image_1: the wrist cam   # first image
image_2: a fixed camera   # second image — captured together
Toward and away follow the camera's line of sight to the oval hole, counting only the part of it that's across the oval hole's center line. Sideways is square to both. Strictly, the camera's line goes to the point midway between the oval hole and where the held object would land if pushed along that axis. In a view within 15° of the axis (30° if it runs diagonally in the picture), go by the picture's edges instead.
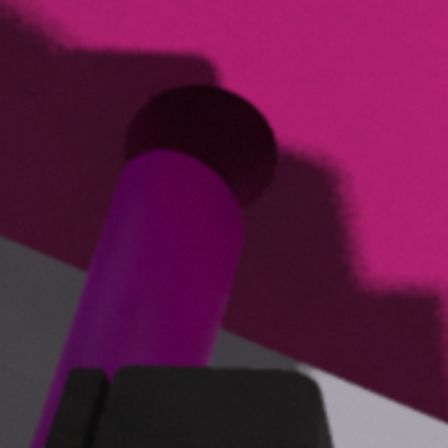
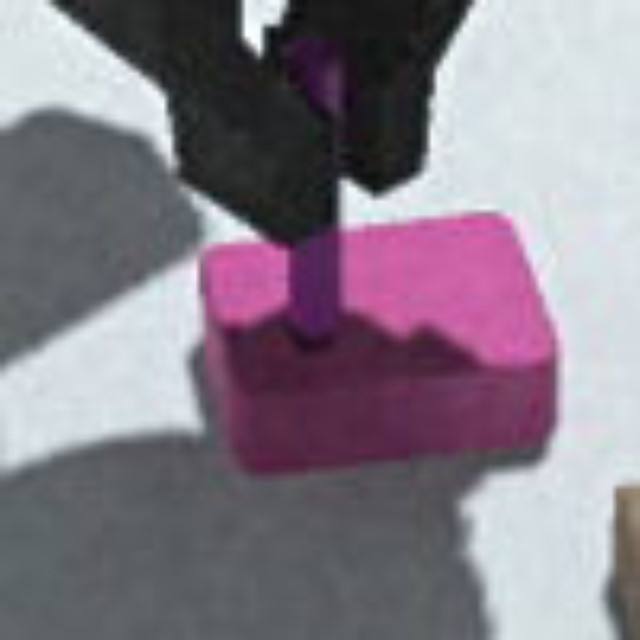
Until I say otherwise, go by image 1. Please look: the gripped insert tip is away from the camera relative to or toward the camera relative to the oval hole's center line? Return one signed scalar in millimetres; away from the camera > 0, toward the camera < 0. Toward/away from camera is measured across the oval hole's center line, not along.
2
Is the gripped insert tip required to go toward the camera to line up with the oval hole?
Yes
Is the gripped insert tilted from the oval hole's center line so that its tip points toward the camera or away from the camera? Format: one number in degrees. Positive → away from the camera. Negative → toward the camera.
0.0
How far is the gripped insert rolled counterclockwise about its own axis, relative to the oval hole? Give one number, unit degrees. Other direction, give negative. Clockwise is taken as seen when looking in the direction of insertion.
31.8
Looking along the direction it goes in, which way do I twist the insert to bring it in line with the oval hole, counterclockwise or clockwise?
Twist it 31.8° clockwise.
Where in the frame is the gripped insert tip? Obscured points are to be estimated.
(182, 209)
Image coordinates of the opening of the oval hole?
(201, 155)
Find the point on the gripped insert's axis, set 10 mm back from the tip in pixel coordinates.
(144, 338)
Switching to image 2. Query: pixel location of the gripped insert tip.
(315, 320)
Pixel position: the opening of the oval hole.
(312, 329)
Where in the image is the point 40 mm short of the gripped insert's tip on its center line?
(312, 92)
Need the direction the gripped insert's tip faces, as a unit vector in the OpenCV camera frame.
[0.06, 0.80, 0.60]
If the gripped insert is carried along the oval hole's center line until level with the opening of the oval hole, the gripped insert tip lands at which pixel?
(315, 336)
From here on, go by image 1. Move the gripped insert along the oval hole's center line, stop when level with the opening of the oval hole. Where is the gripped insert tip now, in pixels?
(193, 175)
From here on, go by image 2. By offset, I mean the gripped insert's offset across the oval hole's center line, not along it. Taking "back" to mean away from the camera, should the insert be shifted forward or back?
back
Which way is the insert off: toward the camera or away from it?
Toward the camera, 2 mm.
